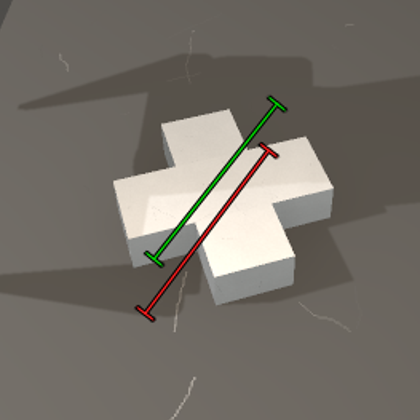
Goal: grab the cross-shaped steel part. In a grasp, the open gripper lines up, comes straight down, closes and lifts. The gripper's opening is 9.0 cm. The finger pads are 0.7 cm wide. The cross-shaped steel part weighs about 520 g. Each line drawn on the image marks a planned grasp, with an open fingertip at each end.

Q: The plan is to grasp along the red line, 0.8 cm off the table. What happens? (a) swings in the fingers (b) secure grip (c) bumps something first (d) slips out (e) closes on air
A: b
